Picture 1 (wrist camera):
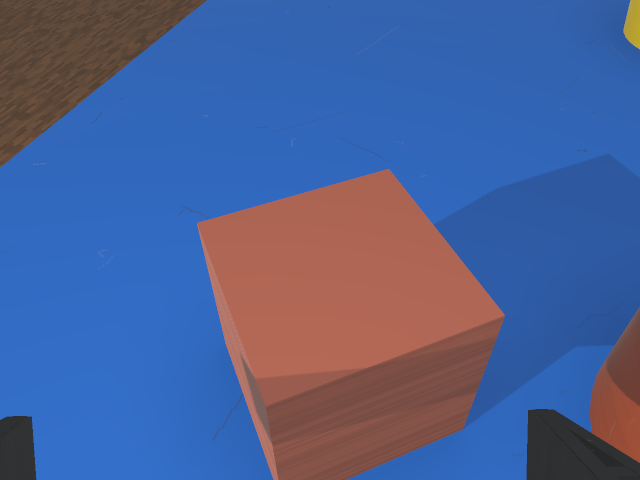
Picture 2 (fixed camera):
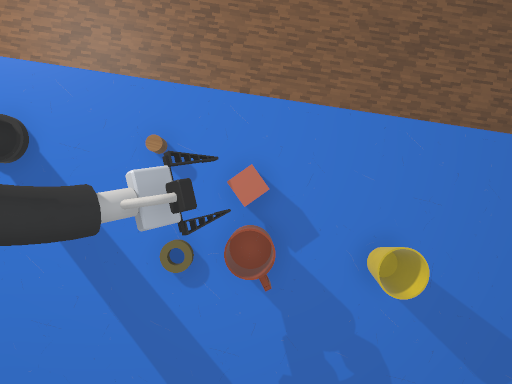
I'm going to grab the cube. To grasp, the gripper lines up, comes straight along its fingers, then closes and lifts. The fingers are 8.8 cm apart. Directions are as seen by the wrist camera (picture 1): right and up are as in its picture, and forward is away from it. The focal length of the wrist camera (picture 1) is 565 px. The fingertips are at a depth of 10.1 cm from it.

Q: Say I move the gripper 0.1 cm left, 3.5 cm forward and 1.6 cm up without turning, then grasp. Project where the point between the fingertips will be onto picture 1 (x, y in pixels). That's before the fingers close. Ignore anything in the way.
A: [287, 331]

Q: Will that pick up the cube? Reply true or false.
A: false
